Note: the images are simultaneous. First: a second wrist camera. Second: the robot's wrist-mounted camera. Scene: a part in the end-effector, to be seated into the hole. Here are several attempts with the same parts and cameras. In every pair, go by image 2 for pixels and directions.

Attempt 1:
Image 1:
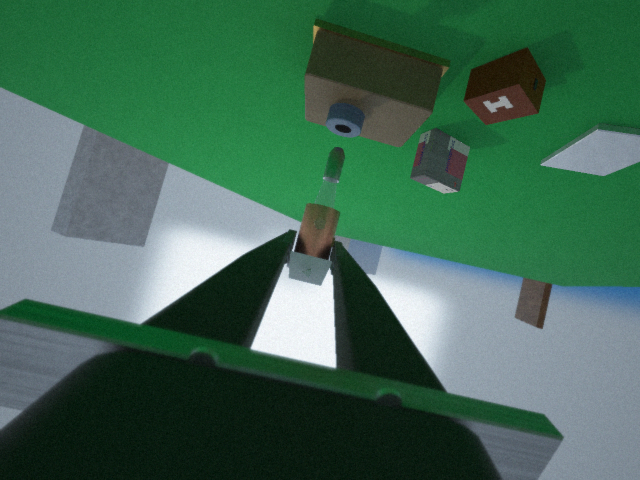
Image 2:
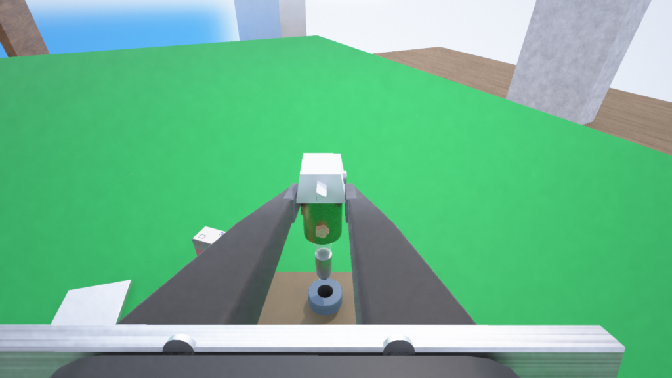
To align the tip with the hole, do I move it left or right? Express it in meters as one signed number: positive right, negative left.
+0.0006
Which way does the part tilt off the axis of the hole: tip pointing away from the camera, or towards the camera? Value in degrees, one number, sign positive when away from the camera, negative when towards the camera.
+1
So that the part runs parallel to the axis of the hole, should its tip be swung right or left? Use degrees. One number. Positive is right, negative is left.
0
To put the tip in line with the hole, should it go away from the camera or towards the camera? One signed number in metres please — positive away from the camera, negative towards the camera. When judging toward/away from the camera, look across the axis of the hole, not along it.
-0.0021
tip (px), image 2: [324, 276]

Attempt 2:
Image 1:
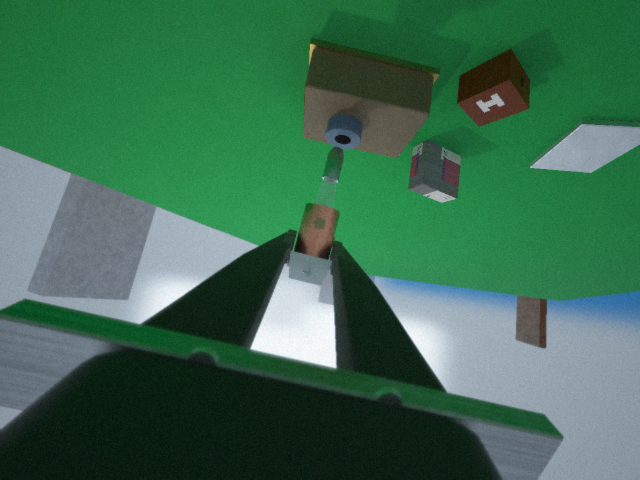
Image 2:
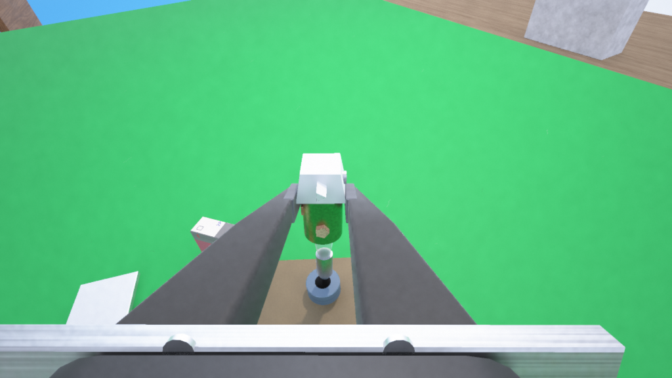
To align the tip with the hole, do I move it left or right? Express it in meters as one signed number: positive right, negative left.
-0.0018
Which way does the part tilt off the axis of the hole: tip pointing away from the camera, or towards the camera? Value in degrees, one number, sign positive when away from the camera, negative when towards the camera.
-6
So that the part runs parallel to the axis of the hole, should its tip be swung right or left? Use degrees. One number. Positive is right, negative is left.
+4
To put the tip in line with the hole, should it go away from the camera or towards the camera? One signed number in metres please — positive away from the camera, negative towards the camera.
+0.0004
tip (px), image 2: [324, 275]

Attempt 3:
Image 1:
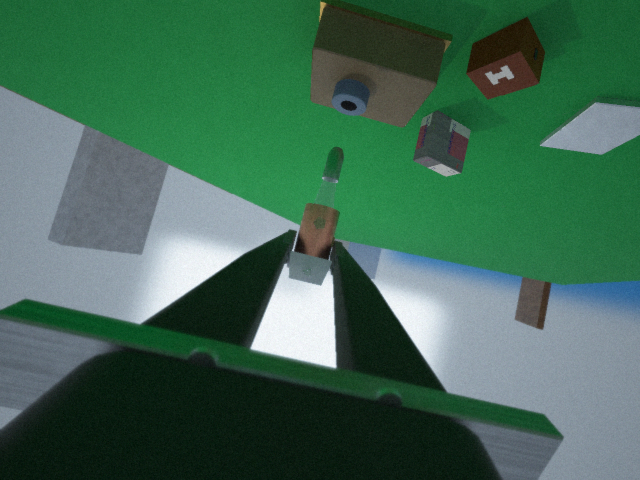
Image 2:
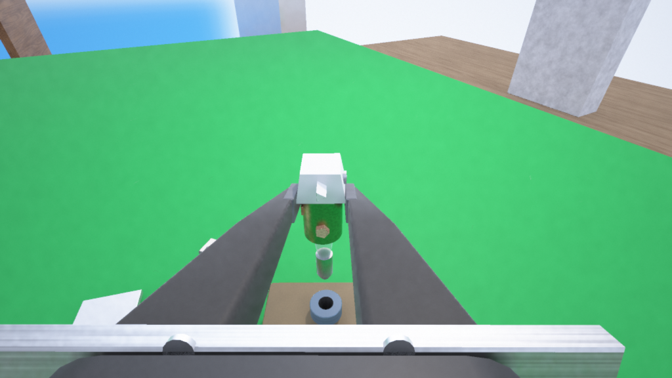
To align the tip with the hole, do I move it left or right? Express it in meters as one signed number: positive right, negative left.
0.0000
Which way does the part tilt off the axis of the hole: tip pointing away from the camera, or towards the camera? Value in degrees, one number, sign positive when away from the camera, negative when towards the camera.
0
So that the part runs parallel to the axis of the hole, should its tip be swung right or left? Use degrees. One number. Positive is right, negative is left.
0
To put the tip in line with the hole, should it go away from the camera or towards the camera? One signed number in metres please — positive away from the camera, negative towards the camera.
0.0000
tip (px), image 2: [324, 275]
